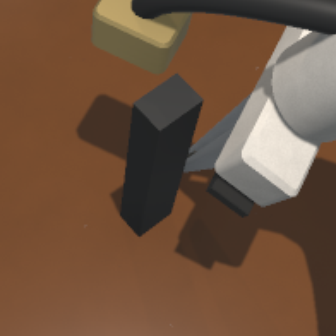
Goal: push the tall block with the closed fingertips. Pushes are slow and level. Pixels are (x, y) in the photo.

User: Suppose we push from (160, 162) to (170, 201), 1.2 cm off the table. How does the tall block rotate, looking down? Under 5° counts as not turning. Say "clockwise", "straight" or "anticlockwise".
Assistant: clockwise
